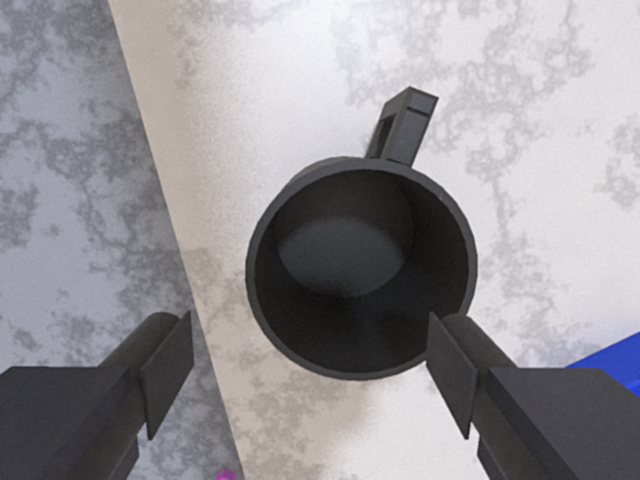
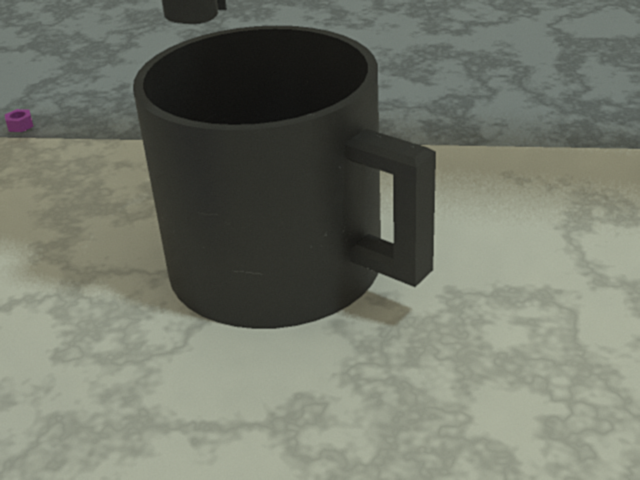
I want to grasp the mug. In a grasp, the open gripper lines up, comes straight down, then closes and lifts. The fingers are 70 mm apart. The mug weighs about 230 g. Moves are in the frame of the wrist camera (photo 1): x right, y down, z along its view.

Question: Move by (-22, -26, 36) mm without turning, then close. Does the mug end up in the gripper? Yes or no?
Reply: Yes

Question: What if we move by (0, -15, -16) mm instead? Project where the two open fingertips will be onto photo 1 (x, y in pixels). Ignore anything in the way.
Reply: (171, 296) and (444, 298)

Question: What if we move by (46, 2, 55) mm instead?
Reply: (339, 310) and (495, 311)

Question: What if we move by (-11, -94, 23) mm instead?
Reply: (183, 58) and (378, 62)

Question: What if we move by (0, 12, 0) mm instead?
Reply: (192, 378) and (427, 379)
